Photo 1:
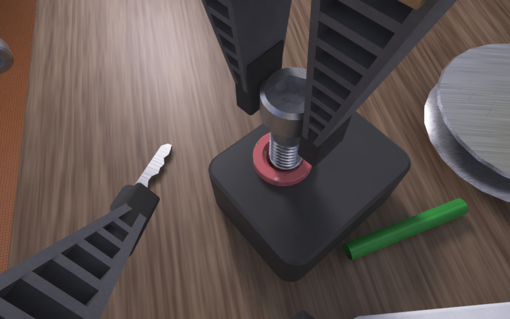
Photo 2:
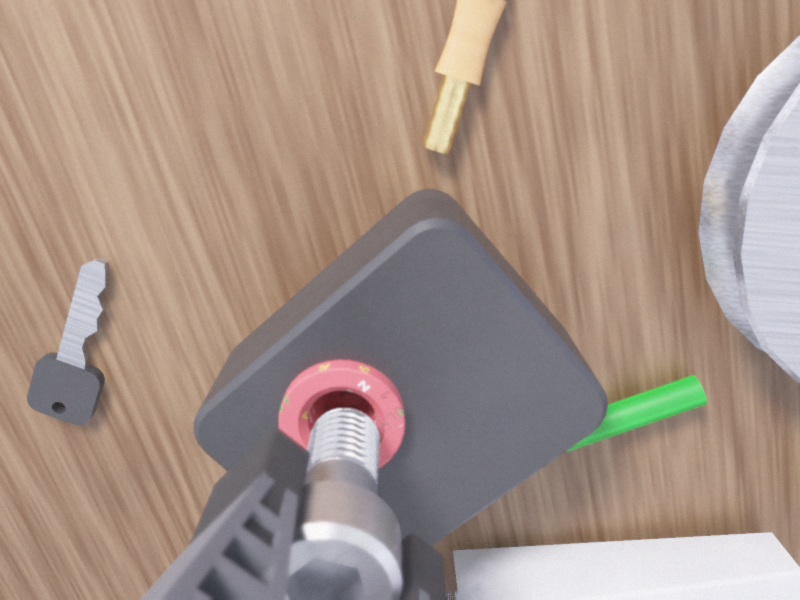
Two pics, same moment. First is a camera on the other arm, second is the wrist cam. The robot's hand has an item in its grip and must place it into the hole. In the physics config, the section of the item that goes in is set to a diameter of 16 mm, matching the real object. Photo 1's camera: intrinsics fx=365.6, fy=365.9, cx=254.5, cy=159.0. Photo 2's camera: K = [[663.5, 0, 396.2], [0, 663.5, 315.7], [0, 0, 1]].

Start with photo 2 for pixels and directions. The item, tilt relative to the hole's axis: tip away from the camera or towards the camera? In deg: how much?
0°

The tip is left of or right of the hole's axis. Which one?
right

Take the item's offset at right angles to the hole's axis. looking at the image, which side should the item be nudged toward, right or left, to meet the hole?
left

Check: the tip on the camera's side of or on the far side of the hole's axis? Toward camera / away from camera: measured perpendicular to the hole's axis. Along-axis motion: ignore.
far side

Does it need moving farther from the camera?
No.

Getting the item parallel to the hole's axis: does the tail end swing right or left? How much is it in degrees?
0°
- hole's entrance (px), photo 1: x=283, y=154
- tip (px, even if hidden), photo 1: x=285, y=155
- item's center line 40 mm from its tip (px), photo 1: x=292, y=102
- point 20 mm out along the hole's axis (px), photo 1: x=285, y=131
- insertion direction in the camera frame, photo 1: [0.01, 0.49, 0.87]
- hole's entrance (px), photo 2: x=341, y=425
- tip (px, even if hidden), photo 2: x=345, y=436
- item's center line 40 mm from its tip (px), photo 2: x=329, y=558
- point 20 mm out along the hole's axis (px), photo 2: x=334, y=476
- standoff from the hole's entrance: 2.0 mm
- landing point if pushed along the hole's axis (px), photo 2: x=346, y=431
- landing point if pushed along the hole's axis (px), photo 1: x=285, y=157
